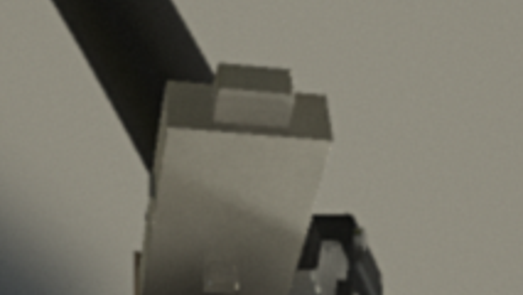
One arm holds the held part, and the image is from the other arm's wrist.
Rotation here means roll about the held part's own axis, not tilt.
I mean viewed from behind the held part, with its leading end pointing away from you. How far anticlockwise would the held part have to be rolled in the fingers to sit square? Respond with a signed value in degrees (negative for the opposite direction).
11
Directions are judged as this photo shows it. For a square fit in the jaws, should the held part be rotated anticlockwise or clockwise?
Clockwise
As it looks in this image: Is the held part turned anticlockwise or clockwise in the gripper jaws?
Anticlockwise
